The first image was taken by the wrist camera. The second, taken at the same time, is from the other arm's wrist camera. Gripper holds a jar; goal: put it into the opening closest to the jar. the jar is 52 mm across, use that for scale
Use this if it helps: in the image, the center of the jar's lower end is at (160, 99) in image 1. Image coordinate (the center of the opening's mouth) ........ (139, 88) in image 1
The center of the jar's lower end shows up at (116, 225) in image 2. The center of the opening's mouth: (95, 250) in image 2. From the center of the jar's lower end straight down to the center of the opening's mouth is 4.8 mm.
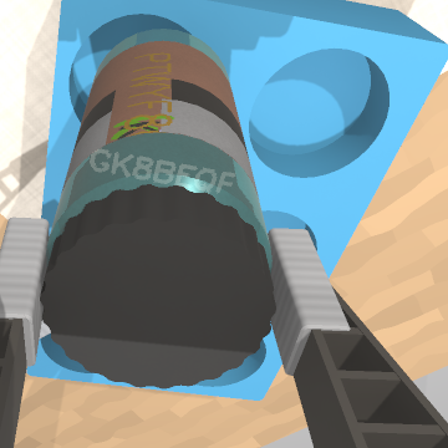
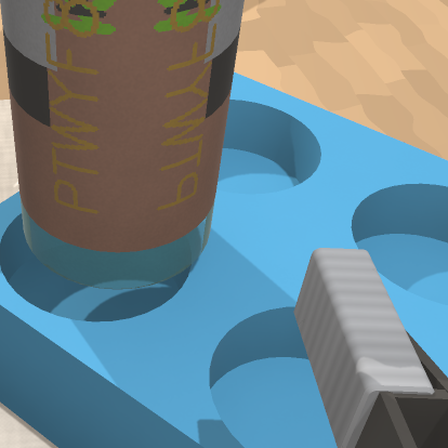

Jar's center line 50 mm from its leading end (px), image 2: (119, 68)
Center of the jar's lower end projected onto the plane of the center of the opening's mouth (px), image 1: (159, 94)
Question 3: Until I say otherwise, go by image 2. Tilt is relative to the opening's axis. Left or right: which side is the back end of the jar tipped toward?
Left
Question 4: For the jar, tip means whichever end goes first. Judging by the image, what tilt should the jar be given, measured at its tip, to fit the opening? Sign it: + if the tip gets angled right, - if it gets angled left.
-2.0°
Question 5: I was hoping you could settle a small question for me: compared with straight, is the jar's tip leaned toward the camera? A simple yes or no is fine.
No
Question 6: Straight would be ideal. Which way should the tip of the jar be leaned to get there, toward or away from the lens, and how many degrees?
Toward the lens, 3.1°
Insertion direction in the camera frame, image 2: [-0.01, 0.70, 0.71]
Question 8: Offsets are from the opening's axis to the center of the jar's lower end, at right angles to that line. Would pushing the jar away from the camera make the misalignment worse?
Yes
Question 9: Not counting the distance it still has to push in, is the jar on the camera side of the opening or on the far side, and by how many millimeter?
On the far side, 5.8 mm.
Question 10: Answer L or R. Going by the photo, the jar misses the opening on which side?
R
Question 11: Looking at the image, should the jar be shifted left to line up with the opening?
Yes
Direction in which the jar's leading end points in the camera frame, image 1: [0.07, -0.62, 0.78]
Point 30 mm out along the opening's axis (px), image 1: (142, 122)
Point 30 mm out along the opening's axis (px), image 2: (98, 162)
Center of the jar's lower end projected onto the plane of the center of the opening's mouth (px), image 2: (115, 238)
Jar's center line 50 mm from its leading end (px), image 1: (159, 163)
